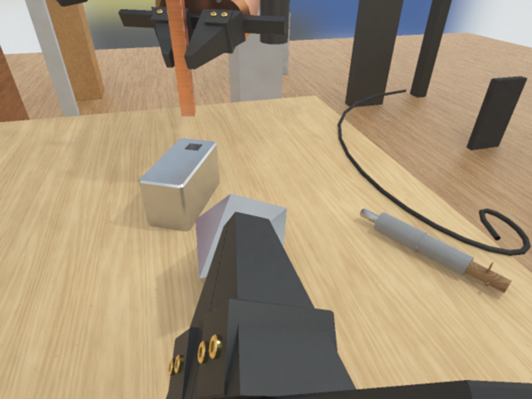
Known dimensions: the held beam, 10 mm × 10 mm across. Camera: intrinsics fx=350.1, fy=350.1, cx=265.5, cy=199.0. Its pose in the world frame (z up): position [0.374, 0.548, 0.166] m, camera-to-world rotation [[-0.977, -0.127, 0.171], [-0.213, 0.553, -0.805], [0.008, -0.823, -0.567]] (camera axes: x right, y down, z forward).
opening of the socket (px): (193, 146)
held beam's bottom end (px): (188, 113)
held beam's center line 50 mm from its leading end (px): (180, 45)
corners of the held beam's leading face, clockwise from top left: (183, 111), (196, 111), (194, 116), (181, 116)
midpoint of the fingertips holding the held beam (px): (178, 62)
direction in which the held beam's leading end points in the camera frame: [-0.02, 0.80, 0.60]
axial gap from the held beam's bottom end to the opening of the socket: 27 mm
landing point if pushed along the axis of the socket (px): (192, 144)
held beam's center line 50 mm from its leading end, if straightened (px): (180, 44)
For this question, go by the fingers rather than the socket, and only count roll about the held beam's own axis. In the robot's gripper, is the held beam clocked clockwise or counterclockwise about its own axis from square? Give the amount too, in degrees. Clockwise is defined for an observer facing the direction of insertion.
Can't tell exactly from this view: probably between 6° counterclockwise and 42° counterclockwise. I'd look again from closer, or from another side.
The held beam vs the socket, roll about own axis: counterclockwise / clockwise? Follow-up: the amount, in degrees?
Can't tell exactly from this view: probably between 1° counterclockwise and 37° counterclockwise. A closer look or another angle would help.
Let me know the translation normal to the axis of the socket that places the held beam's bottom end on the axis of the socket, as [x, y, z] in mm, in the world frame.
[-2.1, 3.2, 0.0]
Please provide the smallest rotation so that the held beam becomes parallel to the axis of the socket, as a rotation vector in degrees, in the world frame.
[2, 1, 0]
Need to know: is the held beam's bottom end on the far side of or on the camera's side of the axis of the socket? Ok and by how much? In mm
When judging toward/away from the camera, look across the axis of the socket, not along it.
far side, 4 mm
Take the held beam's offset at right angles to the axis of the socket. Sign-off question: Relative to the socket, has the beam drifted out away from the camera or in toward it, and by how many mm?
Out away from the camera, 4 mm
